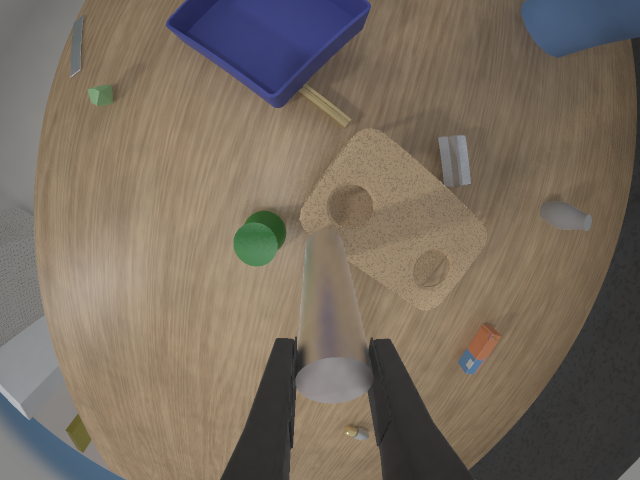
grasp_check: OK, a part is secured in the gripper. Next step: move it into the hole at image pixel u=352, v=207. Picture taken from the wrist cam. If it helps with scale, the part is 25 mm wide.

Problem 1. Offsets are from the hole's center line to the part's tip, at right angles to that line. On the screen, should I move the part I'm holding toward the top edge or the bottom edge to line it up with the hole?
top

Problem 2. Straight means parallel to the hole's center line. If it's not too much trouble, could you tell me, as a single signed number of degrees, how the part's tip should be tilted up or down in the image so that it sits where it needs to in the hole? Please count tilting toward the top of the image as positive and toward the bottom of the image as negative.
-8°

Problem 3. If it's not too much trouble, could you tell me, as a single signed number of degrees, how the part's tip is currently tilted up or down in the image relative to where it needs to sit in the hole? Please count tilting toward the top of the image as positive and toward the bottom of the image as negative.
+8°

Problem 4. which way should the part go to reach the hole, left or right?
right

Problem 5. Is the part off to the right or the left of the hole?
It's off to the left.

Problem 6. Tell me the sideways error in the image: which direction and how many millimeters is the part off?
Left, 18 mm
